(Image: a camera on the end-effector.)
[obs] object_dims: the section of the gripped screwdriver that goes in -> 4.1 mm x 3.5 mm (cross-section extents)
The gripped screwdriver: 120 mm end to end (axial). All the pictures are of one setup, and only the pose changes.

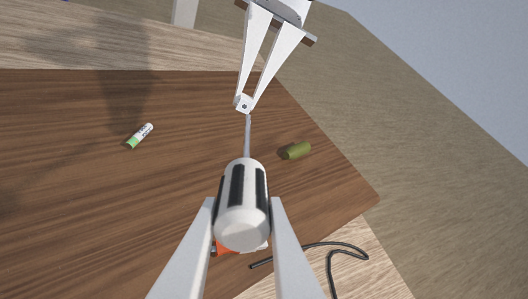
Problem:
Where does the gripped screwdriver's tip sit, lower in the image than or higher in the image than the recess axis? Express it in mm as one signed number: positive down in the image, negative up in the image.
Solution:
1
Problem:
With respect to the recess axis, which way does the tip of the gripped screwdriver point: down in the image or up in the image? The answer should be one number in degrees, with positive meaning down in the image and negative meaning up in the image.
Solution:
-3
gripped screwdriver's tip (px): [248, 116]
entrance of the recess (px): [244, 106]
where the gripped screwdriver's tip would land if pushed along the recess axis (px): [248, 108]
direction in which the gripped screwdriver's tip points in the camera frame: [-0.04, -0.46, 0.89]
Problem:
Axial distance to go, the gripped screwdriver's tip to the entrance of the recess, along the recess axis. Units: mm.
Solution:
Unclear when looking along the axis: about 13 to 36 mm. A side view would help.

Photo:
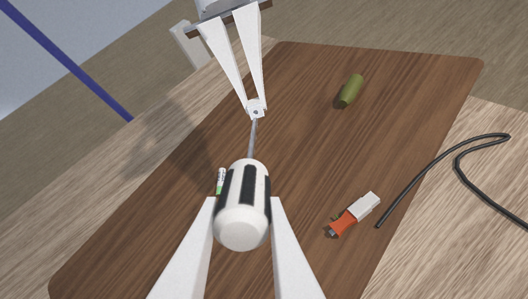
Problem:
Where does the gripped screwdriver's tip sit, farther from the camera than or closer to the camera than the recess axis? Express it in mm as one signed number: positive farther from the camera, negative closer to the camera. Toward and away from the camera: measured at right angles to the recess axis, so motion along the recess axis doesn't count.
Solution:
-2
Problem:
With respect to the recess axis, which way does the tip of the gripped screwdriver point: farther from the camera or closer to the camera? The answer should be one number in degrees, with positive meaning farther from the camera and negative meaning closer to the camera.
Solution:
2
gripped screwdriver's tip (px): [255, 119]
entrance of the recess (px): [255, 112]
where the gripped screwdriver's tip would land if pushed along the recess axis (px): [255, 110]
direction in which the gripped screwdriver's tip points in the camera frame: [0.01, -0.43, 0.90]
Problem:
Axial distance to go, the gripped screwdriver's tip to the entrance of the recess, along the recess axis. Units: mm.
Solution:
Unclear from this far: about 11 to 33 mm. A closer look would help.

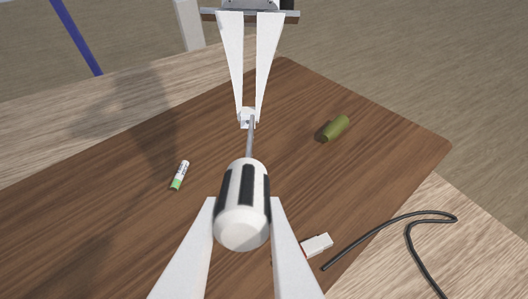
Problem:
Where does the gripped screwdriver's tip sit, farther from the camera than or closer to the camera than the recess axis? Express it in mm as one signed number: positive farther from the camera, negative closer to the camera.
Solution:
-7
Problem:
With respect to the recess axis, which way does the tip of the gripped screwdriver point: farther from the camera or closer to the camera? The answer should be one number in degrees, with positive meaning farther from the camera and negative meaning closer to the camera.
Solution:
0
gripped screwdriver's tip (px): [252, 116]
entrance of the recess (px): [247, 122]
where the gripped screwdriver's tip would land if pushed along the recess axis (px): [252, 114]
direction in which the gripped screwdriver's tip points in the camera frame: [-0.01, -0.45, 0.89]
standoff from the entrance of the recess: 5 mm

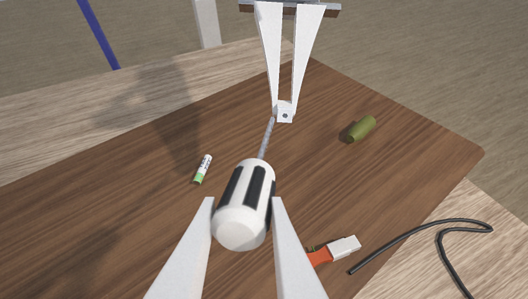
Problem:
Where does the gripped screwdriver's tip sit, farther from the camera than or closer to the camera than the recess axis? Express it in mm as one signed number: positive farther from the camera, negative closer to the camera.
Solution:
0
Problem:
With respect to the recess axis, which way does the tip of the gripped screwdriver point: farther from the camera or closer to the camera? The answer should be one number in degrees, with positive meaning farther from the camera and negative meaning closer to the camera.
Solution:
1
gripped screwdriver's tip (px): [272, 118]
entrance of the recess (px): [284, 116]
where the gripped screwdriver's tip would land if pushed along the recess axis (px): [272, 117]
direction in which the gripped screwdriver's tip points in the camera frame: [0.13, -0.44, 0.89]
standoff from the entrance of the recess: 3 mm

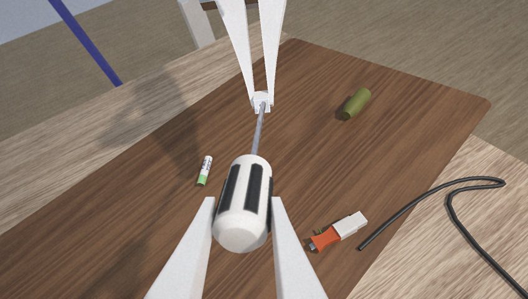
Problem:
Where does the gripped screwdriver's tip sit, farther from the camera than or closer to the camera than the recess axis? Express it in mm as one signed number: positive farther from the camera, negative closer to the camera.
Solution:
-4
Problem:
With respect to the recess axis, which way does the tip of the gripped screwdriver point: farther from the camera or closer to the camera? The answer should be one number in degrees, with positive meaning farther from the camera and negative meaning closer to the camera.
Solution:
-4
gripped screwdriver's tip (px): [263, 103]
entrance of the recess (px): [261, 106]
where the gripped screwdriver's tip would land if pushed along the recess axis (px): [263, 101]
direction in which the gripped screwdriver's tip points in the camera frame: [0.07, -0.54, 0.84]
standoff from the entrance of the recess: 5 mm

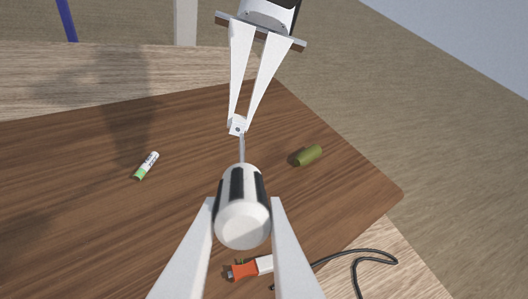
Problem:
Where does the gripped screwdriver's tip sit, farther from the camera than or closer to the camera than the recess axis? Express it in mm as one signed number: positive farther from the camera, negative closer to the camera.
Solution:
1
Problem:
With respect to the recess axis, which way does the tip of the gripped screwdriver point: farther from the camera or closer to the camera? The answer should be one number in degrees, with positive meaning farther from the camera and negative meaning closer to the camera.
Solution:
6
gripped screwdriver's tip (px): [241, 135]
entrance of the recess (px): [237, 129]
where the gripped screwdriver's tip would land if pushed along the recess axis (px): [241, 131]
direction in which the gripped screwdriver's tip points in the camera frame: [-0.09, -0.32, 0.94]
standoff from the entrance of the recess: 8 mm
